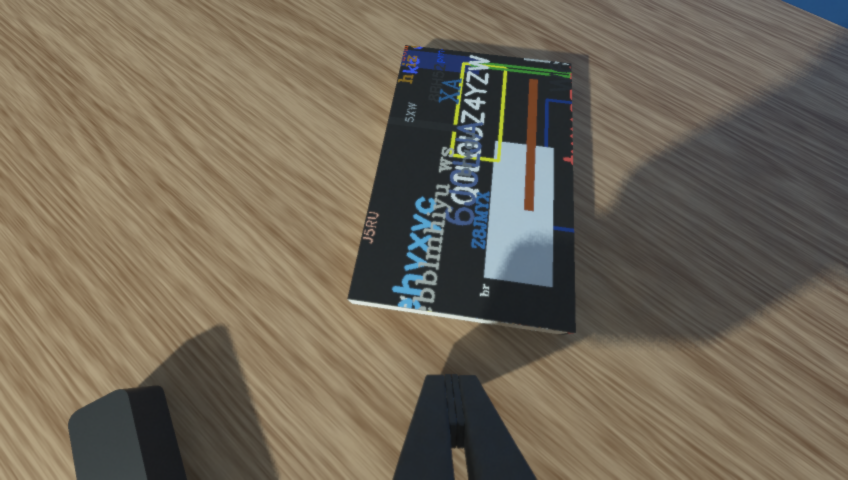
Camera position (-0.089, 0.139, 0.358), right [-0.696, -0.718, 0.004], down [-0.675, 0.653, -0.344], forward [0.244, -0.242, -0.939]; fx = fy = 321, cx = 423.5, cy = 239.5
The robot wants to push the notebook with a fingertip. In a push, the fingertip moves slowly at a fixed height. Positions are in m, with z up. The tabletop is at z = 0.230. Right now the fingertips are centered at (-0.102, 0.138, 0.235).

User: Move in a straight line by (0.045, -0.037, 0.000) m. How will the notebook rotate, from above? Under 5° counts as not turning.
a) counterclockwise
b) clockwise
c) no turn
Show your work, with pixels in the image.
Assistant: The push goes from (450, 384) to (435, 230).
In the image, it goes mostly up.
The center of mass is at (473, 170).
The push's line passes left of the center of mass.
Pushing up, left of the center of mass, turns it clockwise.
Answer: b
